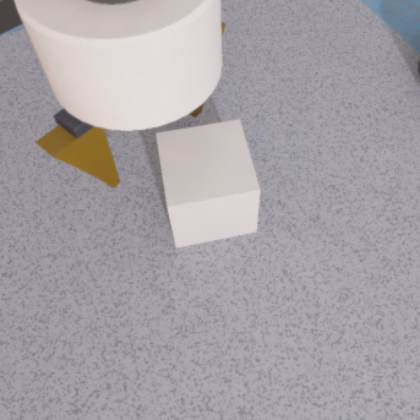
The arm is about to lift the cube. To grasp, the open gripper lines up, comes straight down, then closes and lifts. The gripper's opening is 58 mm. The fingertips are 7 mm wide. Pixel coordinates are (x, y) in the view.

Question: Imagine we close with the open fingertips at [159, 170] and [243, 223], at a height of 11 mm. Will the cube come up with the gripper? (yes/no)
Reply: no
